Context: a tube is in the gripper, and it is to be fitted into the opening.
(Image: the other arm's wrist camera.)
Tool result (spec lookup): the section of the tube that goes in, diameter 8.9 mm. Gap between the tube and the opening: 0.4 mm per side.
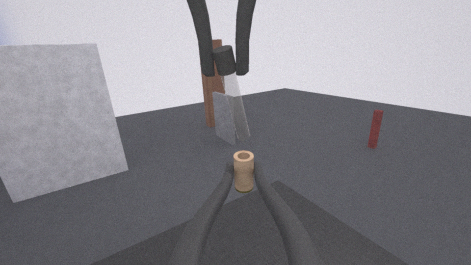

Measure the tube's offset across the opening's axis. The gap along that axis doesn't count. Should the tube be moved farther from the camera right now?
Yes
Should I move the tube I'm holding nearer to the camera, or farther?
I should move it farther.
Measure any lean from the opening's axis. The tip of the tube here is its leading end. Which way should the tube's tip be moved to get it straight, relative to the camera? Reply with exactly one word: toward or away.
toward
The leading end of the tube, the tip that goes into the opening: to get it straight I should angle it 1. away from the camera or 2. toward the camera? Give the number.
2
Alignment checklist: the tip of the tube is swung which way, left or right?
right
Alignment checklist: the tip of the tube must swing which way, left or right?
left
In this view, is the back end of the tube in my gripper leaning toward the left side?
Yes
